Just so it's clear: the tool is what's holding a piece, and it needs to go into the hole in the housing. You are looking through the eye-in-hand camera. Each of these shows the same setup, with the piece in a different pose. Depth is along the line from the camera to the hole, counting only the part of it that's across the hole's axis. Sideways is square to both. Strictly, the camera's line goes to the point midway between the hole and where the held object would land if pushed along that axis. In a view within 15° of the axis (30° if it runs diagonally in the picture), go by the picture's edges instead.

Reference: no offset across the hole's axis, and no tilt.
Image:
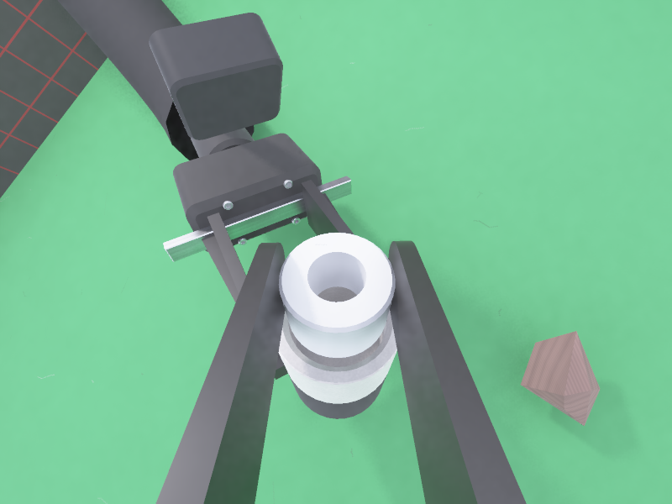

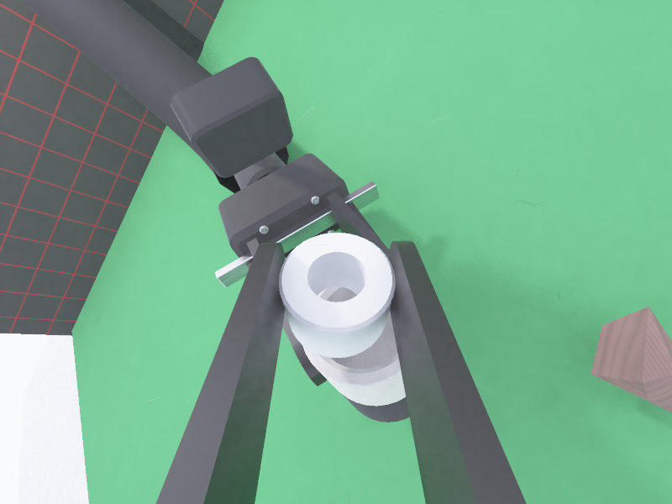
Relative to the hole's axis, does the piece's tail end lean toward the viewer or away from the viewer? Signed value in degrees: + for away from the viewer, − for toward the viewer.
-7
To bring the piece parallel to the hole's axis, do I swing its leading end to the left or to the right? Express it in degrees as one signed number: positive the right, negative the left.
13
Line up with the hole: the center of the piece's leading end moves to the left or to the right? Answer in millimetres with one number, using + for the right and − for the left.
5.6
